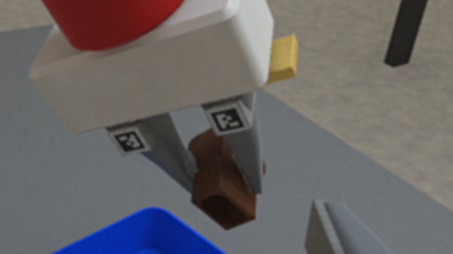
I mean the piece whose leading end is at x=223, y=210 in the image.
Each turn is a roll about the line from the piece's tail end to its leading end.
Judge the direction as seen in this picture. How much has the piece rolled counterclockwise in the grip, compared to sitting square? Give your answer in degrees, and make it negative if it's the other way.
16
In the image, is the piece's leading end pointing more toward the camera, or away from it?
Toward
